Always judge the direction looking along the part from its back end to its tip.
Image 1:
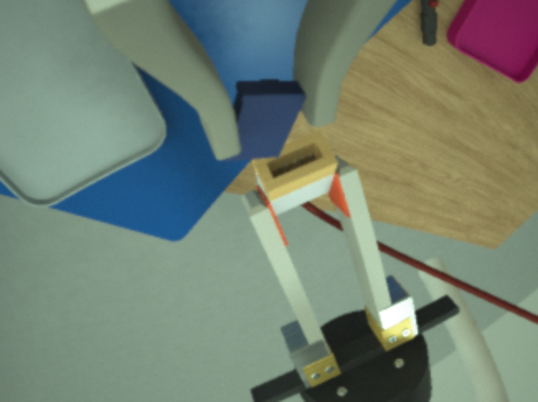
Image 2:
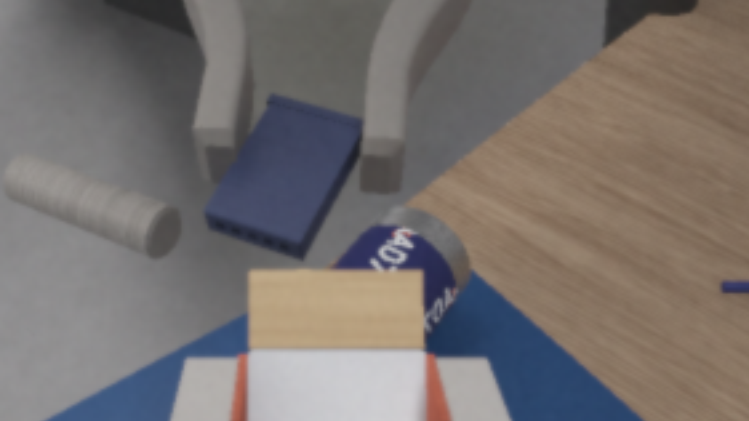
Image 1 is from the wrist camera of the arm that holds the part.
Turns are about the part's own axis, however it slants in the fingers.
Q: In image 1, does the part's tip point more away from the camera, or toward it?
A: away
